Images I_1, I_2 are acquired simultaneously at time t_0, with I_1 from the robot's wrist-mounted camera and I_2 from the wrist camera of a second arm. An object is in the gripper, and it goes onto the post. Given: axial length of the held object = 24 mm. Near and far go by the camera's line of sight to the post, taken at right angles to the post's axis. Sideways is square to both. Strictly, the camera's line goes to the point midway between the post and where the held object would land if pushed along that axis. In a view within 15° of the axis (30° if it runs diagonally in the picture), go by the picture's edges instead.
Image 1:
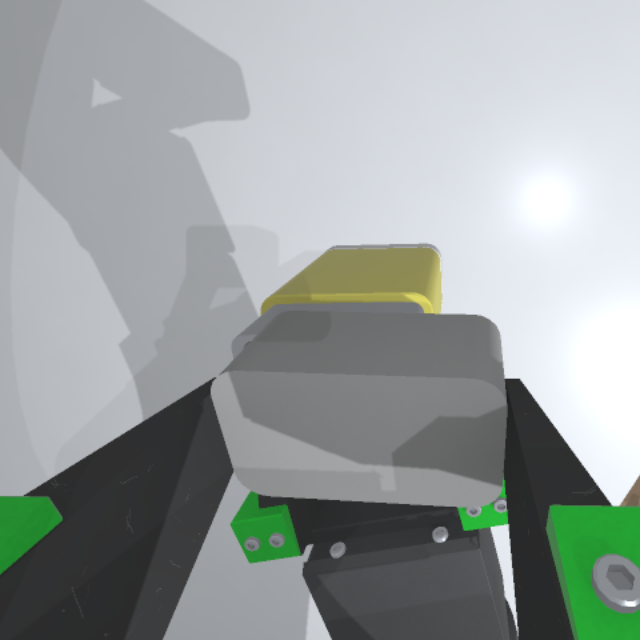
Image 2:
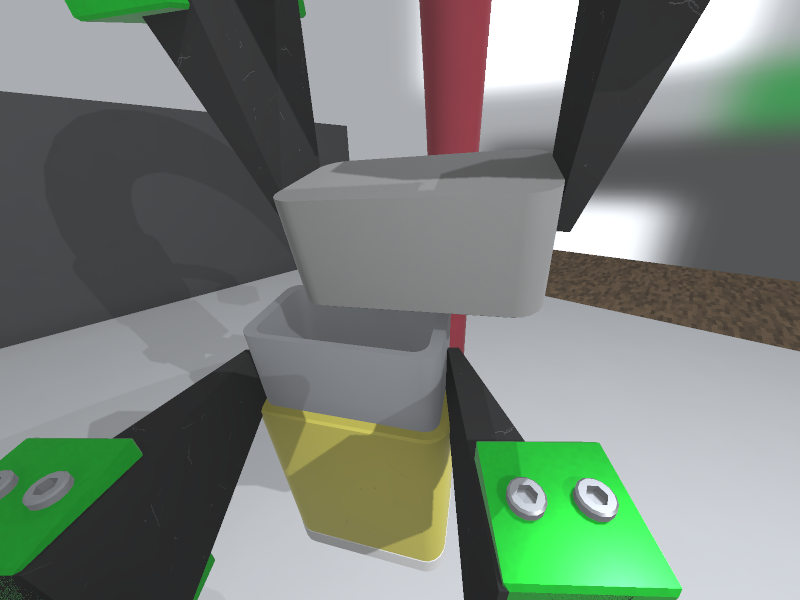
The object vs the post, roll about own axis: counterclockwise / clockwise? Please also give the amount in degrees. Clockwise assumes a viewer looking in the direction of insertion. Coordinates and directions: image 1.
clockwise, 1°
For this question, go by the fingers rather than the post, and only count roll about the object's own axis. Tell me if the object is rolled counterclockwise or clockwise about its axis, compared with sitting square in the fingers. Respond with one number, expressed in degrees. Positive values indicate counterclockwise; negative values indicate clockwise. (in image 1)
0
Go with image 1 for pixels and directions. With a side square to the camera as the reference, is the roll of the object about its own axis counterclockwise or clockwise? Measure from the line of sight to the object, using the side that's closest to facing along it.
counterclockwise
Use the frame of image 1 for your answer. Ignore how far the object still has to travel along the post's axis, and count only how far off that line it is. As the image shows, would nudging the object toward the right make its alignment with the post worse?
Yes
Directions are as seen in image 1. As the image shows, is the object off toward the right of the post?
Yes
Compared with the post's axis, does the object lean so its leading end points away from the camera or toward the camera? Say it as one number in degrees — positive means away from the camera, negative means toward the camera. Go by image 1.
-6
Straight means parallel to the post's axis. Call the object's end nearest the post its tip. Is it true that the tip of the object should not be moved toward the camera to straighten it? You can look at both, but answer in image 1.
Yes
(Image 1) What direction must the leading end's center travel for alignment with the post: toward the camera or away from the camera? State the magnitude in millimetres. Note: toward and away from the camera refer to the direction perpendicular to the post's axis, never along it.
away, 15 mm
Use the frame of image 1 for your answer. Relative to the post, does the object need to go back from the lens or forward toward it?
Back from the lens, 15 mm.
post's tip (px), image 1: (328, 379)
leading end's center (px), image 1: (385, 370)
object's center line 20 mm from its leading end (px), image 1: (365, 427)
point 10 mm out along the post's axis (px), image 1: (316, 399)
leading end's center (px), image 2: (423, 274)
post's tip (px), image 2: (351, 314)
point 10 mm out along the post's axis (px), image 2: (346, 280)
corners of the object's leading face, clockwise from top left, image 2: (347, 245), (534, 246), (546, 321), (297, 304)
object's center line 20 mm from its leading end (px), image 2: (416, 194)
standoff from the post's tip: 9 mm
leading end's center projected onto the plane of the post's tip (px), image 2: (423, 305)
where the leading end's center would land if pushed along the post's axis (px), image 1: (391, 353)
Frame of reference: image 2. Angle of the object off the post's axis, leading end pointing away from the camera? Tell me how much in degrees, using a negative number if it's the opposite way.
4
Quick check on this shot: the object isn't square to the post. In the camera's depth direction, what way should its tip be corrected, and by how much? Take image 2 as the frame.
Toward the camera, 4°
